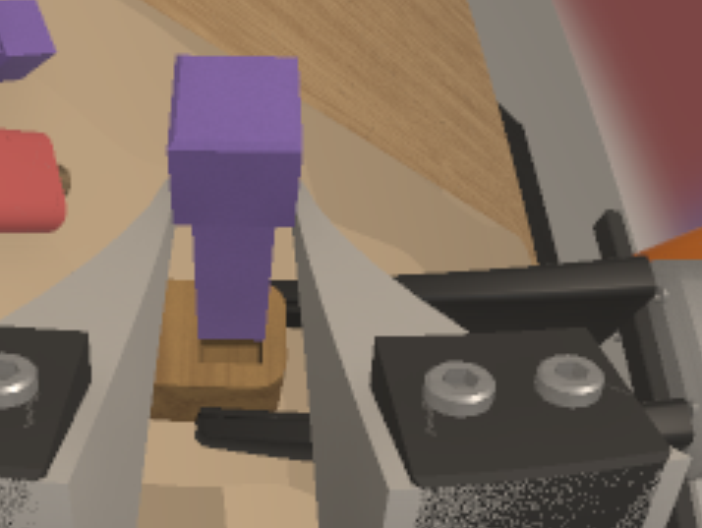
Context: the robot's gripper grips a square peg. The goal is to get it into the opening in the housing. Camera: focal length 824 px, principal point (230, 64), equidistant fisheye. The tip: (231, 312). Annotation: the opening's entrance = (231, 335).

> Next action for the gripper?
It's lined up and straight, so push it straight in.

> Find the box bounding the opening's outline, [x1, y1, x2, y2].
[198, 306, 262, 364]

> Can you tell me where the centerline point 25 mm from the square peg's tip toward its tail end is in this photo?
(233, 247)

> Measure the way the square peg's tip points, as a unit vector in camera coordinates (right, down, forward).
[-0.01, 0.71, 0.71]

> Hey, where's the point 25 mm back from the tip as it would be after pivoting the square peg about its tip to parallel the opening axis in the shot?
(234, 249)

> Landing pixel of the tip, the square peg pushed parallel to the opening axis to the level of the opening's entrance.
(231, 335)
